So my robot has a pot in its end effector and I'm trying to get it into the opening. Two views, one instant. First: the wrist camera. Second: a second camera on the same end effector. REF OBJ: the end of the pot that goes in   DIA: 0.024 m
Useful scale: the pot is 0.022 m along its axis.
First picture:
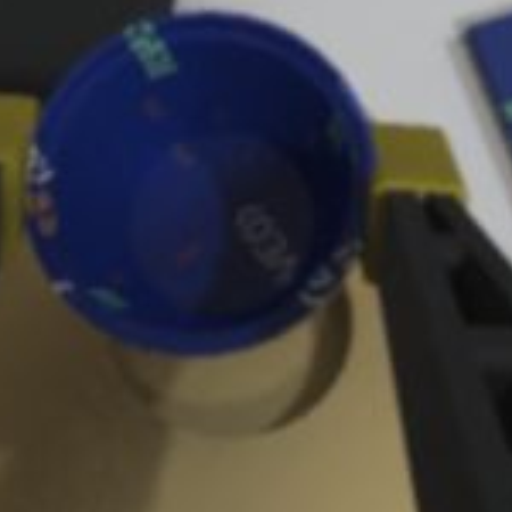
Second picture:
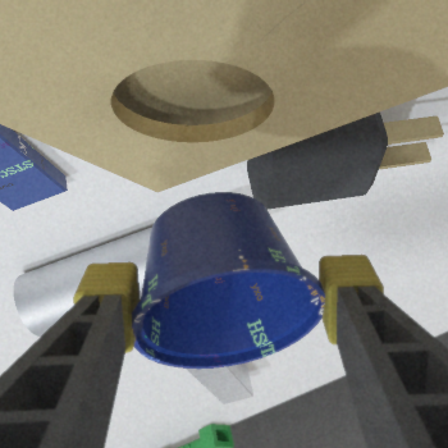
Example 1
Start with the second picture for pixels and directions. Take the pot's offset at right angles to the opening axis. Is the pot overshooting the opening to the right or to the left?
right

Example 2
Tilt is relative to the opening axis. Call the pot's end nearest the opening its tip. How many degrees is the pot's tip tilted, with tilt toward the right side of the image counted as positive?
-8°

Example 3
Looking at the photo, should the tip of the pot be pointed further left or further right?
It should be pointed further right.

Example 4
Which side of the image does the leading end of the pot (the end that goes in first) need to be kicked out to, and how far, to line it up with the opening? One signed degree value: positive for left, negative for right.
-8°

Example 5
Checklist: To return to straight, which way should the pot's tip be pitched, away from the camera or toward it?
The tip should be pitched 14° toward the camera.

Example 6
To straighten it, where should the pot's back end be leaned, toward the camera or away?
It should be leaned away from the camera.
